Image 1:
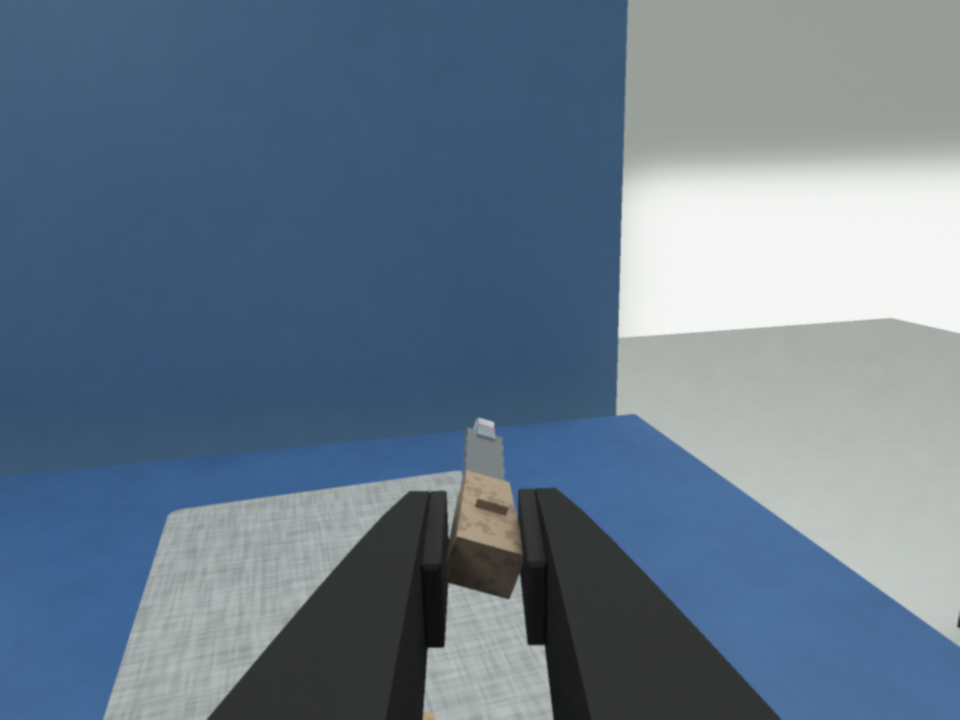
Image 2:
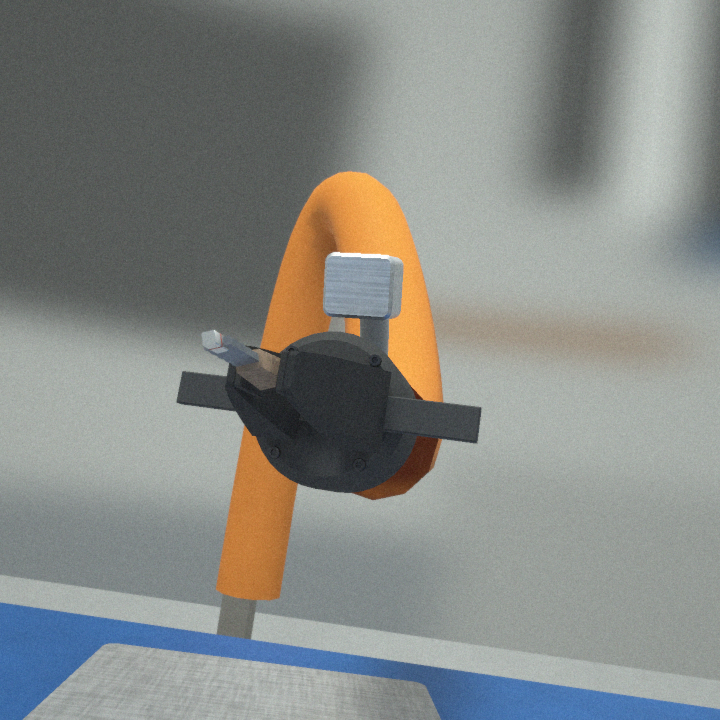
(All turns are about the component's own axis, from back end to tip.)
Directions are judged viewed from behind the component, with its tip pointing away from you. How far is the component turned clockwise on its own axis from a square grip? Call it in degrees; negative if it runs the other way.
+19.0
